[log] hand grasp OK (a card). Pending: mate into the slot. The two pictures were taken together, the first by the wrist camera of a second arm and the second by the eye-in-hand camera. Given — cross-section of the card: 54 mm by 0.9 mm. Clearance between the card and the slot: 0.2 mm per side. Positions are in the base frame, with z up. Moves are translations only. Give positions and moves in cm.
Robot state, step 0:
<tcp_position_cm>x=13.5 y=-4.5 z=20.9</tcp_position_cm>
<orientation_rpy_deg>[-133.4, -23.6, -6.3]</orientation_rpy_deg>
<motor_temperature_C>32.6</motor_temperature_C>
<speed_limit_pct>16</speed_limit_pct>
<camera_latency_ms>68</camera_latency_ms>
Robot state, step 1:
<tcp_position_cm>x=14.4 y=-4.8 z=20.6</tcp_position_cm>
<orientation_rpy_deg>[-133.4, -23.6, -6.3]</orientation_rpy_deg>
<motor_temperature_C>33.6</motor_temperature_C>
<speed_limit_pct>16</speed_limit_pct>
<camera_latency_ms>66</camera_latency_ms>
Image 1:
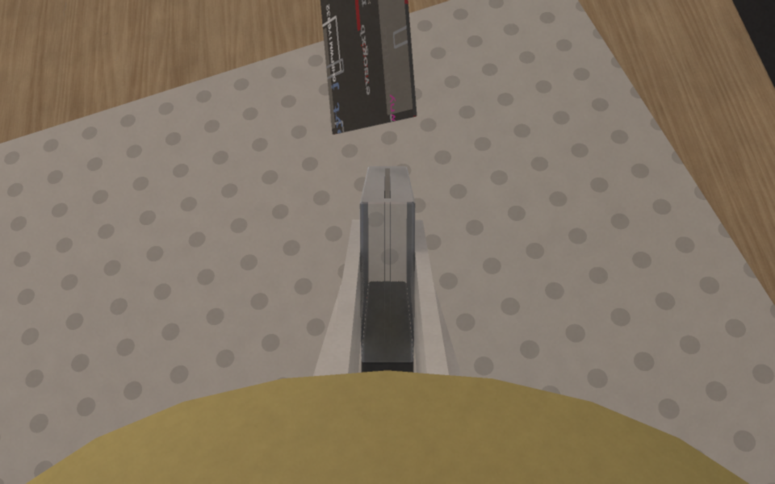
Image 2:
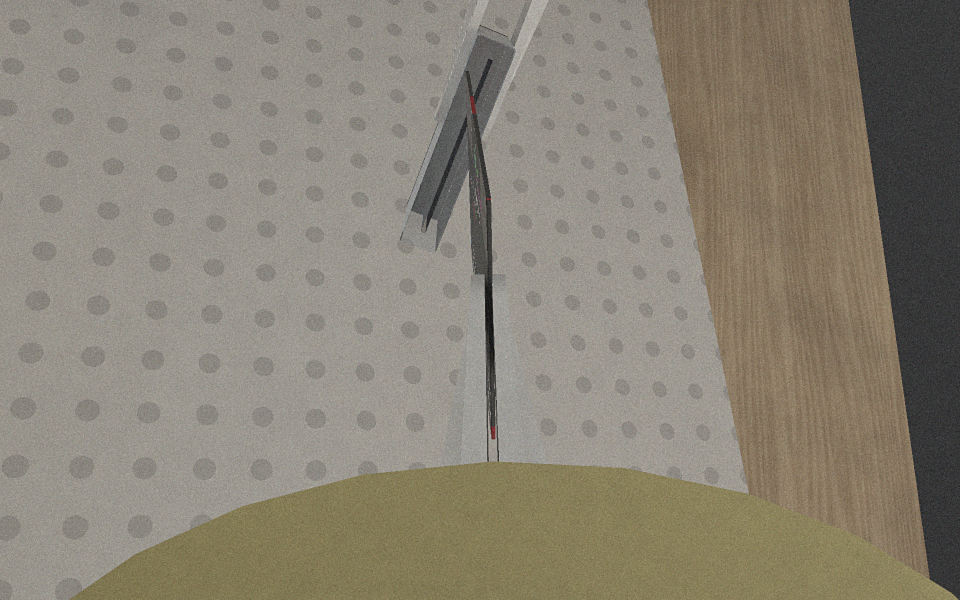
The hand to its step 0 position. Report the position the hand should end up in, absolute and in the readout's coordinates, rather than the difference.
x=13.5 y=-4.5 z=20.9

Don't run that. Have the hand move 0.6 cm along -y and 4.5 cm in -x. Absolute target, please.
x=9.9 y=-5.4 z=20.6
